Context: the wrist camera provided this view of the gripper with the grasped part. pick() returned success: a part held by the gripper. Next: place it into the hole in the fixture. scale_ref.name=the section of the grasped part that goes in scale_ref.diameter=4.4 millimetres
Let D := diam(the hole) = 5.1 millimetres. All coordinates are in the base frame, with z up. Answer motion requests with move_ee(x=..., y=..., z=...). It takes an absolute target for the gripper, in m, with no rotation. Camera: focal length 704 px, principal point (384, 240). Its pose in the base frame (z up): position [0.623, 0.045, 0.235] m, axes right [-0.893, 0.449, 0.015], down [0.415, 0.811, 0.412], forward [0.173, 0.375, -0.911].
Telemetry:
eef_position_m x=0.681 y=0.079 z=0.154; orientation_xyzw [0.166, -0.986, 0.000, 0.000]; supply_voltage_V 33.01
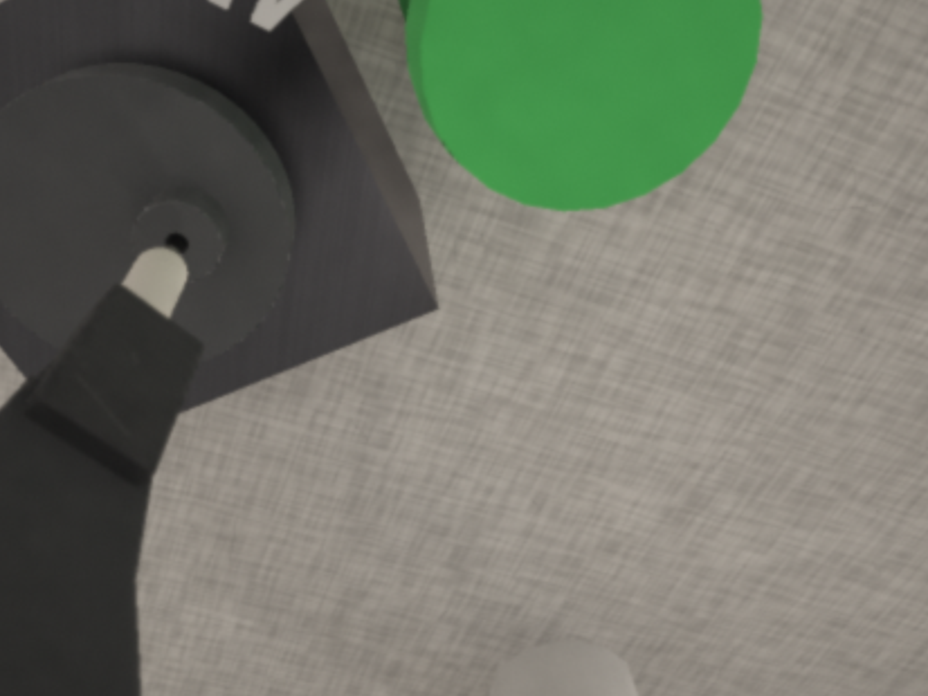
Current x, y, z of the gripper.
x=0.681 y=0.079 z=0.154
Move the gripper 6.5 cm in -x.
move_ee(x=0.616, y=0.079, z=0.154)
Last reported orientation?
[0.166, -0.986, 0.000, 0.000]
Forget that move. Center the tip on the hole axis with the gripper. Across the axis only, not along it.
move_ee(x=0.681, y=0.079, z=0.154)
